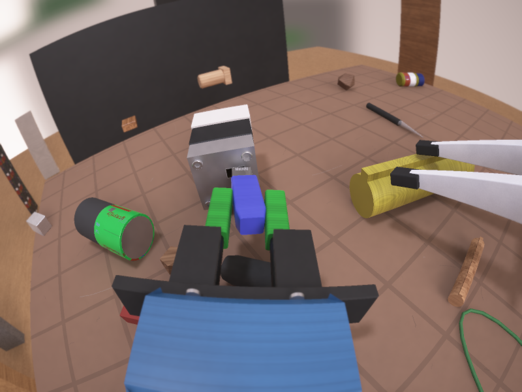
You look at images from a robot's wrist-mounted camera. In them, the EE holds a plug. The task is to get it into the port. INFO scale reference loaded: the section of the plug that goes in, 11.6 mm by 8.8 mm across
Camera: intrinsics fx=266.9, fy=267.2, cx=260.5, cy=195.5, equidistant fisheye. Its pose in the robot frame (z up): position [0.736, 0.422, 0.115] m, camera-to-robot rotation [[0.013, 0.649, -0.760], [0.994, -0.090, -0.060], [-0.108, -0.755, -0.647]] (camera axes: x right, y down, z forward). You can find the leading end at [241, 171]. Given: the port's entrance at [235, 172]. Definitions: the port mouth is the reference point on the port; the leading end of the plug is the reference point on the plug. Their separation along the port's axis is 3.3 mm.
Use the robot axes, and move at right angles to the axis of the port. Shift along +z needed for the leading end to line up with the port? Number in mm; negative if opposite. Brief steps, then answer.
Move right ≈ -3.4 mm, along [-0.11, 0.99, -0.08]
Move farther from the camera ≈ 2.1 mm, along [0.01, -0.08, -1.00]
z: -3.4 × -0.08 + 2.1 × -1.0 = -1.8 mm
Final answer: -1.8
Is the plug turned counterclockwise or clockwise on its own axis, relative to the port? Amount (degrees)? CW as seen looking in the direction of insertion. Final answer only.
clockwise, 10°
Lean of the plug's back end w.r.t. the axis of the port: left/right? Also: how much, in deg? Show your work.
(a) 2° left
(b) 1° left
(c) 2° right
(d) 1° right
Leading end at [241, 171]
50 mm back along its center line: [251, 224]
If it were straight, that would be at [248, 230]
The difference has a component of 4.4 px right
At about 2.09 px/mm, that's 4.4 / 2.09 = 2.1 mm
Its back end leans asin(2.1 / 50) = 2° that way, so its leading end points left
Final answer: c
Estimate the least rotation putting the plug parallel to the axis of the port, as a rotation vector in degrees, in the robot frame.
[0, 4, -3]
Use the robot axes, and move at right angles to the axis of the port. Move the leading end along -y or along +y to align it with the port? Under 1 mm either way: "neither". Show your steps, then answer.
Move right ≈ -3.4 mm, along [-0.11, 0.99, -0.08]
Move farther from the camera ≈ 2.1 mm, along [0.01, -0.08, -1.00]
y: -3.4 × 0.99 + 2.1 × -0.08 = -3.5 mm
Final answer: -y
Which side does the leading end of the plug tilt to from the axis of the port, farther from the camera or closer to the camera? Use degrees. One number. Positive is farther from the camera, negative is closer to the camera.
+4
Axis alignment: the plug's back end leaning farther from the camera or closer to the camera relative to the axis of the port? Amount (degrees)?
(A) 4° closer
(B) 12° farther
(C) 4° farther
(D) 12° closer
A
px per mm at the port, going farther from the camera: 1.3
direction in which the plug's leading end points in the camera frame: [-0.16, -0.58, 0.80]
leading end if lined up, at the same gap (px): [236, 175]
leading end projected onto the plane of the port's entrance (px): [240, 168]
